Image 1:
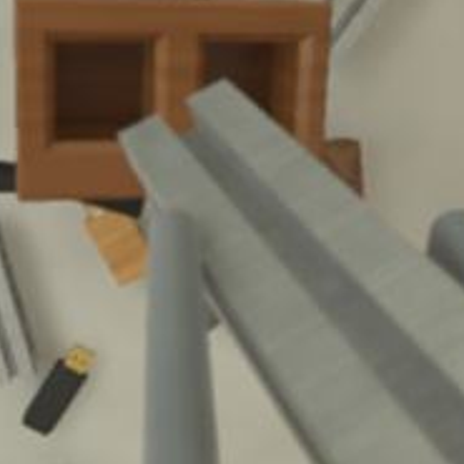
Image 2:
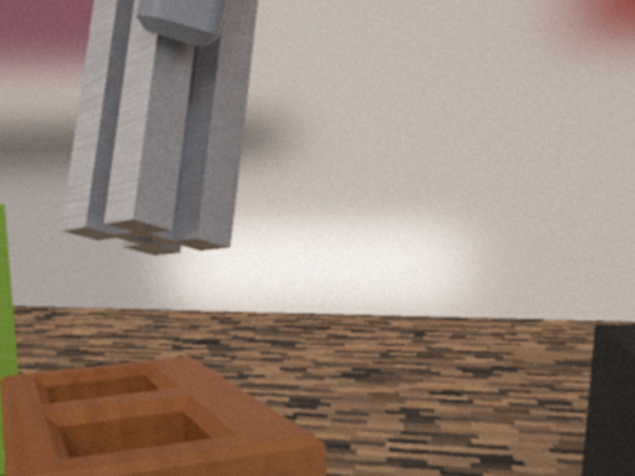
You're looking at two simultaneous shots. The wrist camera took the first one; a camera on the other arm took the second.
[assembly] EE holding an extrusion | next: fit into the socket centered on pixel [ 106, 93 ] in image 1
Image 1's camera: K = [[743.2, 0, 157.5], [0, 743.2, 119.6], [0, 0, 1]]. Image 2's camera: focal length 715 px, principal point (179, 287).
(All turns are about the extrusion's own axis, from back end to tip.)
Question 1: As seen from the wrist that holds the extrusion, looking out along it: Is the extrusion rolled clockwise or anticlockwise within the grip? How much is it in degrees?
21.0 degrees anticlockwise
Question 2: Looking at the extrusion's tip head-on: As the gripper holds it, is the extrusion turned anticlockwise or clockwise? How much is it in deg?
21.0 degrees clockwise
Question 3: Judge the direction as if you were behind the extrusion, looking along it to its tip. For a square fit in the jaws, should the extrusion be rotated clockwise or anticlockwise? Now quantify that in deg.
21.0 degrees clockwise
